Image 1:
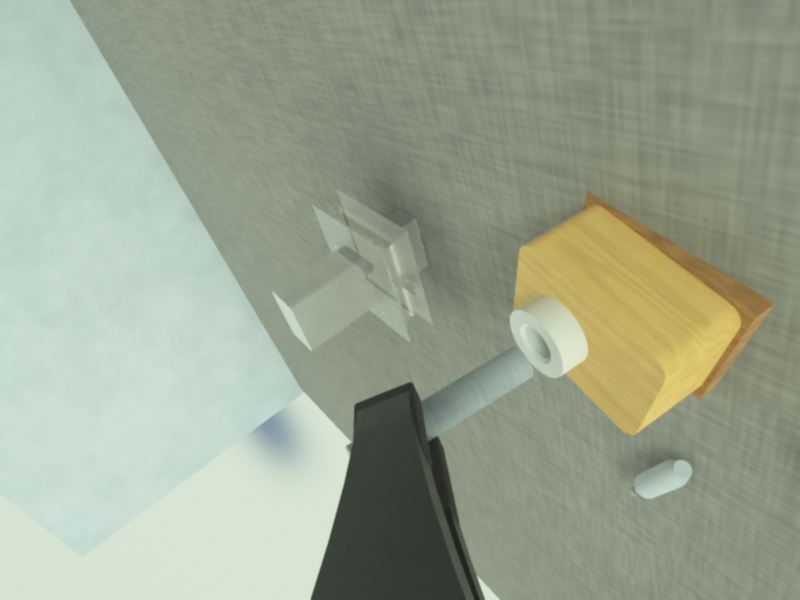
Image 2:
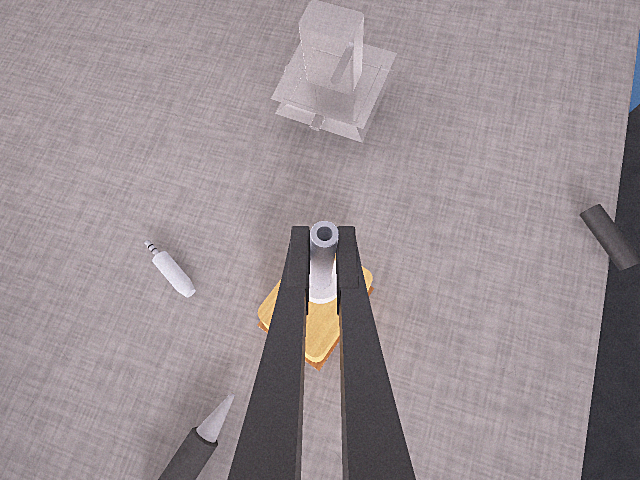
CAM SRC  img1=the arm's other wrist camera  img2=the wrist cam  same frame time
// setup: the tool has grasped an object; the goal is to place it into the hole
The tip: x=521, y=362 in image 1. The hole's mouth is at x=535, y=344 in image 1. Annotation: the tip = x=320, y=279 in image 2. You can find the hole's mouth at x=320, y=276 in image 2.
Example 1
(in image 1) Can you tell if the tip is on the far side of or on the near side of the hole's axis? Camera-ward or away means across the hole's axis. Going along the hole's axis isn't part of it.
near side
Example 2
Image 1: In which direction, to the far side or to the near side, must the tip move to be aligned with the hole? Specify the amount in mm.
far side, 3.0 mm
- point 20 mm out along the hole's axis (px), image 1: x=479, y=380
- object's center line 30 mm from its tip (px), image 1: x=431, y=416
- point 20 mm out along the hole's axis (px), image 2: x=320, y=263
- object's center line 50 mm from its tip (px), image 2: x=324, y=237
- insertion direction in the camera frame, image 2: [0.00, 0.37, 0.93]
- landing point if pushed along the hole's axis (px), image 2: x=320, y=283
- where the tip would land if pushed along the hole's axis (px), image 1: x=543, y=347
